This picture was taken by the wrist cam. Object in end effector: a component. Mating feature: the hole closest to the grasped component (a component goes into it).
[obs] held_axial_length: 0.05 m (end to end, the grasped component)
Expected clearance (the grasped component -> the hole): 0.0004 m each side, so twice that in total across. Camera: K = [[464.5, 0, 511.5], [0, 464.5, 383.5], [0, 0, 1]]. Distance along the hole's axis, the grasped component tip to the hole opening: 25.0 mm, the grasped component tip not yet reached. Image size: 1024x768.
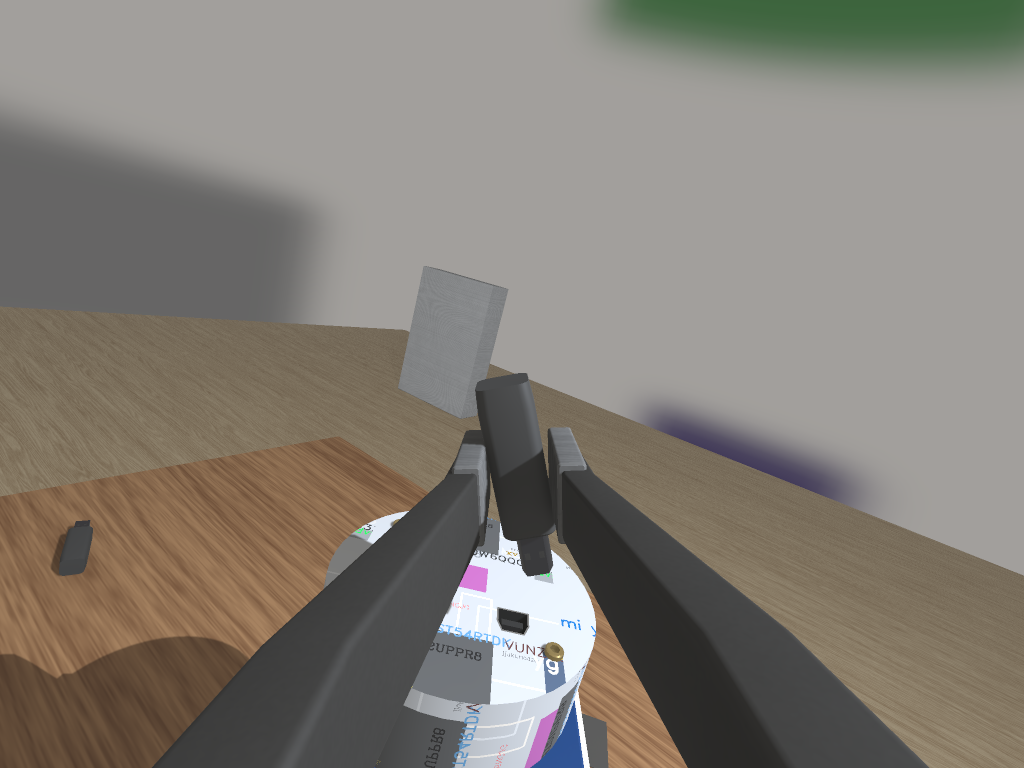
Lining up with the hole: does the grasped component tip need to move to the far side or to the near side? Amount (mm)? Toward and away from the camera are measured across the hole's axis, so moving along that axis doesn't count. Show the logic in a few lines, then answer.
Tip at [537, 566], hole at [513, 621]
Gap along the axis ≈ 25.0 mm
Pushed straight in, it lands at [513, 646]
Its miss has a component of 22.8 px to the near side
Scale that way ≈ 2.58 px/mm
Offset = 22.8 / 2.58 = 8.8 mm
So: far side, 8.8 mm

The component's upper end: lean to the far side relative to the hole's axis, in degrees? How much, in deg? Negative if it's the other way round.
-6

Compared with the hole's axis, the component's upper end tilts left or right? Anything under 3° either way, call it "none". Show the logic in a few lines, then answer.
Tip at [537, 566]
30 mm back along its center line: [517, 459]
If it were straight, that would be at [570, 461]
The difference has a component of 51.4 px left
At about 4.15 px/mm, that's 51.4 / 4.15 = 12.4 mm
Its upper end leans asin(12.4 / 30) = 24° that way, so its tip points right
So: left
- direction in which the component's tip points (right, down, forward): [0.18, 0.96, 0.23]
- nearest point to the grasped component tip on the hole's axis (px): [535, 546]
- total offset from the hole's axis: 9.1 mm
